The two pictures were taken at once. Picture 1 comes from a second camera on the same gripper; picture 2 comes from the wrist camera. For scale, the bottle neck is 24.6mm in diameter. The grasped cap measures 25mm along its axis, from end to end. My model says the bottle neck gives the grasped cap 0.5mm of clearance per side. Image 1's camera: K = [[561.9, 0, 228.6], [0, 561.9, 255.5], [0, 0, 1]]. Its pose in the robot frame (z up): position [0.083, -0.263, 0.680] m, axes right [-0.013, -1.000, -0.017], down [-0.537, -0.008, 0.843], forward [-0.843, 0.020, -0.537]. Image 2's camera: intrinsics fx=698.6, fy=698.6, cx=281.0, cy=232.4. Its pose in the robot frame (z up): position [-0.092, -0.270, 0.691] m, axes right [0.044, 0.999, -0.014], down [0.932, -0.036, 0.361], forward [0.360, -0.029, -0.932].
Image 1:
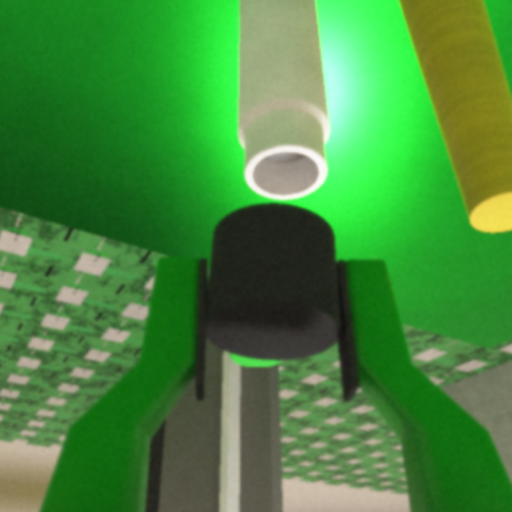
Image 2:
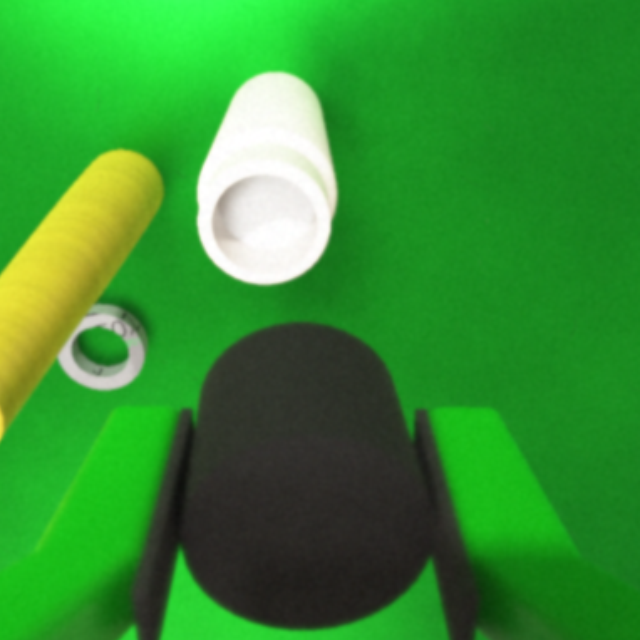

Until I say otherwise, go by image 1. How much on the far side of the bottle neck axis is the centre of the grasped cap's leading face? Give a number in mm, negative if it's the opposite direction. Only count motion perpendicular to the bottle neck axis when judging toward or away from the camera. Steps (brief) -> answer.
Image 1: leading end at (273, 239), bottle neck at (285, 174)
Image 2: leading end at (297, 407), bottle neck at (264, 225)
Let g be the gap along the axis, d the offset away from image 1's camera, and s the offset to the right in image 1
s ≈ -4.0 mm
In image 1 it looks 15.4 mm out along the axis: 0.76 g + 0.65 d + 0.01 s = 15.4
In image 2 it looks 26.4 mm out along the axis: 0.35 g - 0.91 d + 0.22 s = 26.4
Solving: g = 34.6 mm, d = -16.7 mm
So: -16.7
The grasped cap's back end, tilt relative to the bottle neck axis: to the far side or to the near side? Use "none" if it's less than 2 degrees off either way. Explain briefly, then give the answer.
If it were straight, the grasped cap would be seen about 56° from end-on
It's seen about 55° from end-on
Its back end leans 56 - 55 = 1° to the near side, so its leading end points to the far side
So: none
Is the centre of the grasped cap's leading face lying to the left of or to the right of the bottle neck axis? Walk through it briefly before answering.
Leading end at (273, 239), bottle neck at (285, 174)
Gap along the axis ≈ 34.6 mm
Pushed straight on, it lands at (270, 135)
Its miss has a component of 13.9 px left
Scale that way ≈ 3.5 px/mm
Offset = 13.9 / 3.5 = 4.0 mm
So: Left
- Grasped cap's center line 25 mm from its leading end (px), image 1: (271, 333)
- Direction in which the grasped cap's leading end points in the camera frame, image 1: [0.06, -0.83, 0.55]
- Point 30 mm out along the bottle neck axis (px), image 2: (256, 297)
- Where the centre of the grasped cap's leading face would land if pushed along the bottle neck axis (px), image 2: (296, 302)
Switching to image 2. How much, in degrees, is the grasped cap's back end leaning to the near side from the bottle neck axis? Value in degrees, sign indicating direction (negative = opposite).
-1
